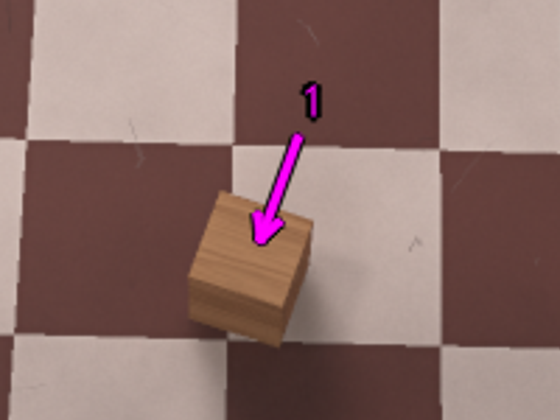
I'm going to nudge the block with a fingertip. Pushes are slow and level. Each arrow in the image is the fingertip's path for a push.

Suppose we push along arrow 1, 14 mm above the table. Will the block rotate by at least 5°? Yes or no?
No
